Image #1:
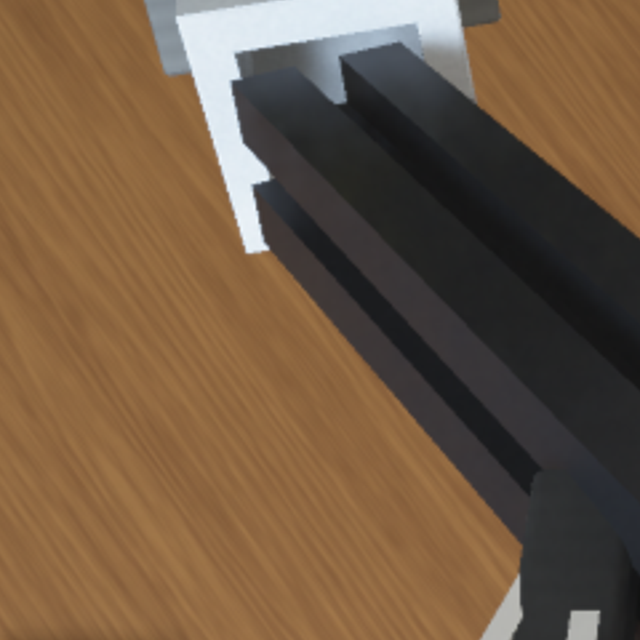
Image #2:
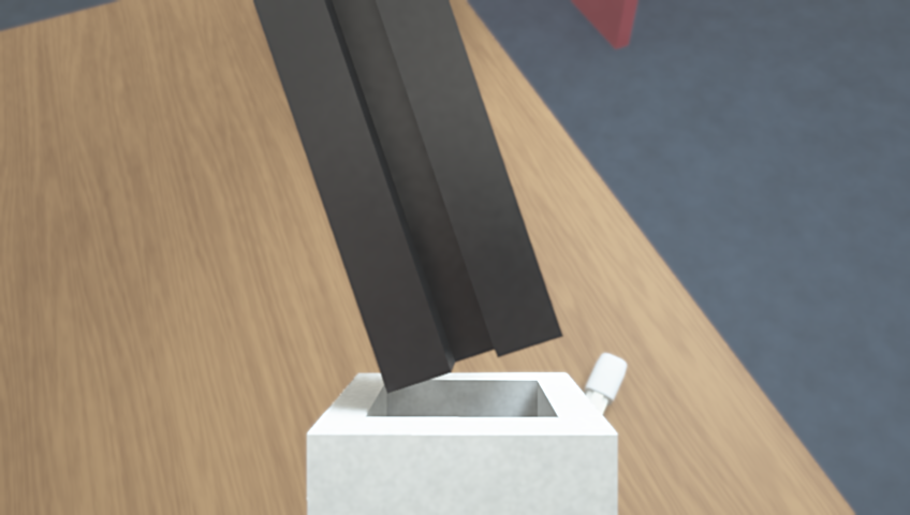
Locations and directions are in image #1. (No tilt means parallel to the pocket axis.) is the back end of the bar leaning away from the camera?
no
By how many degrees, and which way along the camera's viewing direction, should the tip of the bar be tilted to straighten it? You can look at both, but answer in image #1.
3° toward the camera
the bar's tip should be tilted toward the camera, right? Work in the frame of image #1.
yes
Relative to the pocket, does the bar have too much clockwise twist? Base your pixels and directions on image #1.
Yes.
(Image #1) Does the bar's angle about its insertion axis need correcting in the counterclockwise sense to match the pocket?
Yes.
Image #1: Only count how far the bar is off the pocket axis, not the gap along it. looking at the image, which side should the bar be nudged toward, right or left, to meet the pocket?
right
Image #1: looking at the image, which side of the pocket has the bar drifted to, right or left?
left
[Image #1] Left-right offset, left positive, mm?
2.0 mm
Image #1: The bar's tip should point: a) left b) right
b
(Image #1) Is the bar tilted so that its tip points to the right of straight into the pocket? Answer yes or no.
no
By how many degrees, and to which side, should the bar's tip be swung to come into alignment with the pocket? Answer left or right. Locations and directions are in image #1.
19 degrees, right
